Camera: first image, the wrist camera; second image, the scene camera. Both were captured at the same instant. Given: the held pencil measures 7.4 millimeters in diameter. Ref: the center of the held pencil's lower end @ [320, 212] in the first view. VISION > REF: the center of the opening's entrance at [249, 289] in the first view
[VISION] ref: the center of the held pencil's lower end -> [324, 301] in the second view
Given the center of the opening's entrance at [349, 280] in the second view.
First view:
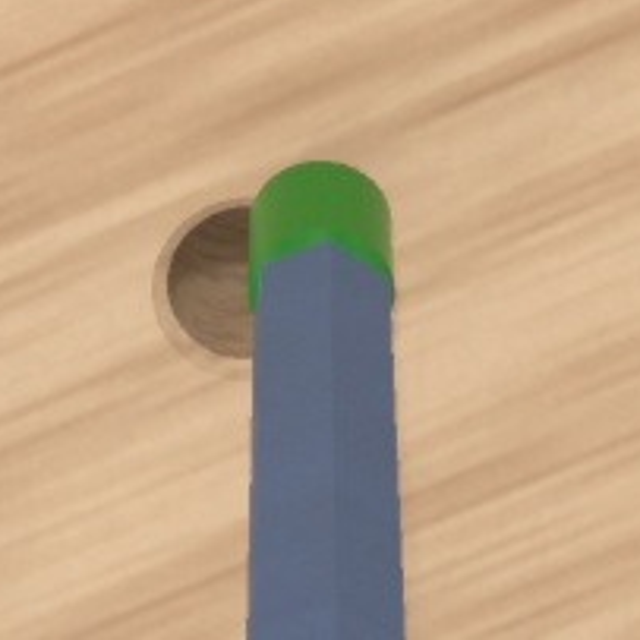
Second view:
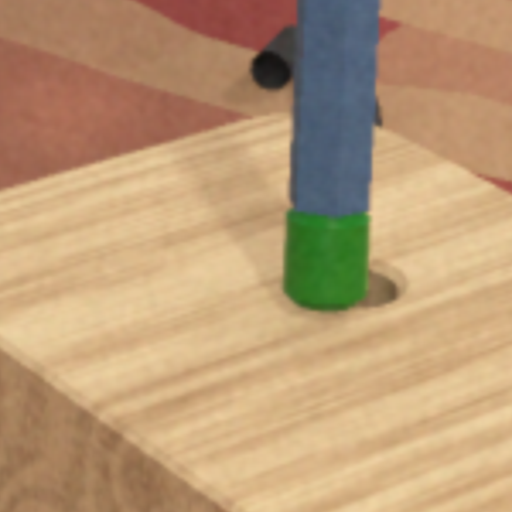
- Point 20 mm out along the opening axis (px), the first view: [261, 455]
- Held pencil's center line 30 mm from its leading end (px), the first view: [324, 563]
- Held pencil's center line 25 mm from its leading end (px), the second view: [337, 20]
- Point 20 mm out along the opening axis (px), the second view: [362, 73]
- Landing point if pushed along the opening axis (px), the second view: [323, 308]
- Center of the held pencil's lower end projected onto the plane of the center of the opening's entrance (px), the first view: [320, 208]

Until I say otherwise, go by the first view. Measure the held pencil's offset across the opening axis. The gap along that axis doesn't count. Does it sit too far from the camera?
No.

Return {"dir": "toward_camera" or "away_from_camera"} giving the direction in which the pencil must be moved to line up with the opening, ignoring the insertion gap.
{"dir": "away_from_camera"}

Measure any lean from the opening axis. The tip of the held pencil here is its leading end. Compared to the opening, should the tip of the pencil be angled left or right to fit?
Left.

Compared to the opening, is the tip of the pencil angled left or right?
Right.

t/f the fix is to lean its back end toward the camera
true

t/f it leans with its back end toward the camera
false
